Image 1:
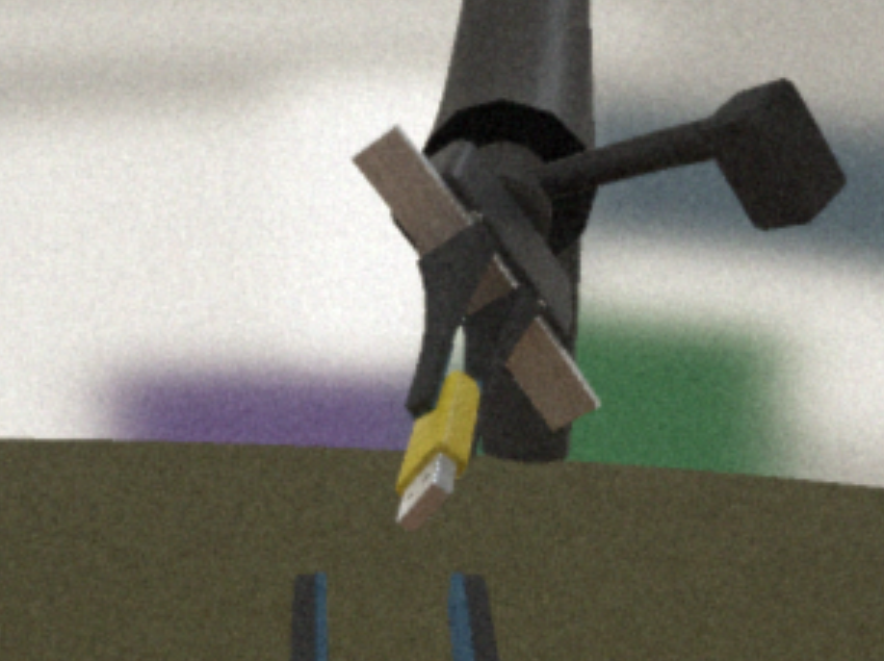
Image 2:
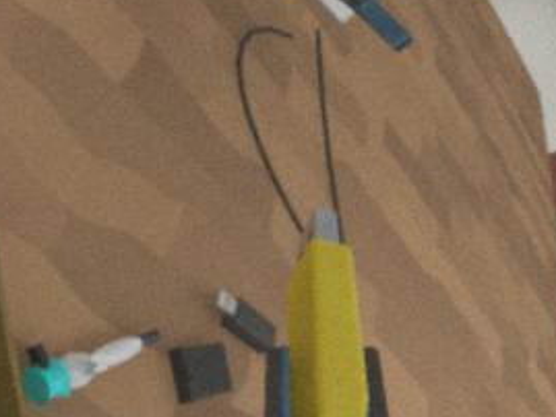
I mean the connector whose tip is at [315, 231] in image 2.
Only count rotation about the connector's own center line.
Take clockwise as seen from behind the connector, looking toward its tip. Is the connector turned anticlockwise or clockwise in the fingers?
clockwise
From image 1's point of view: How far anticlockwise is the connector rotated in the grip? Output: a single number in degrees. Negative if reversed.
18
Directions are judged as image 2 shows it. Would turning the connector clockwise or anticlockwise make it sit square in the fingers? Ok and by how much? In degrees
18° anticlockwise
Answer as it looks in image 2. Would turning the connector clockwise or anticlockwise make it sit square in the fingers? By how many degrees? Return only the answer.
18° anticlockwise
